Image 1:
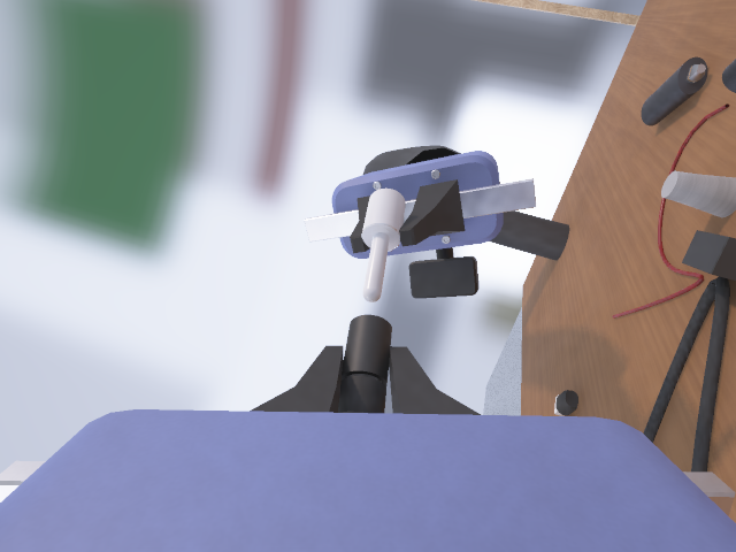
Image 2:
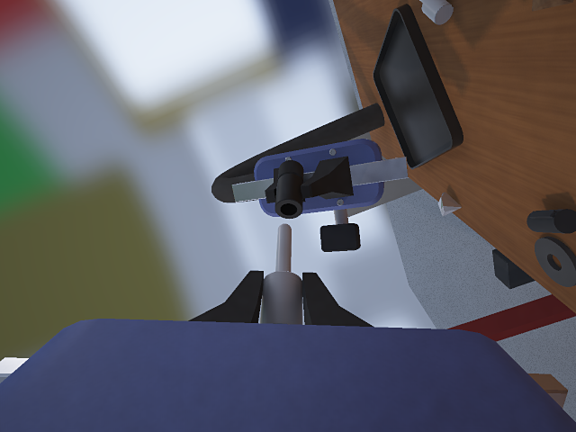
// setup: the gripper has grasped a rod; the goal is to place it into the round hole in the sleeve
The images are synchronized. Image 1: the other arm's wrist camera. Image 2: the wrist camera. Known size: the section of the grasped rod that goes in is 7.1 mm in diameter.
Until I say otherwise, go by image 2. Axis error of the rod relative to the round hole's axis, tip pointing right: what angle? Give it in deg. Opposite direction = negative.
-2
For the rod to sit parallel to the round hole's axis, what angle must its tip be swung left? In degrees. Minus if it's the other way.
-2
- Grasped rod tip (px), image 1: [370, 300]
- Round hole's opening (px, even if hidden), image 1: [370, 326]
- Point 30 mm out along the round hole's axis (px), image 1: [379, 263]
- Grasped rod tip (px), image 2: [284, 225]
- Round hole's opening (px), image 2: [288, 209]
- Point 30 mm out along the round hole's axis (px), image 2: [285, 254]
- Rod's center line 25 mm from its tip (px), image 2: [283, 266]
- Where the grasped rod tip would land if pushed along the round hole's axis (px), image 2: [285, 209]
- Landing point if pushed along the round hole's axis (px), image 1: [367, 326]
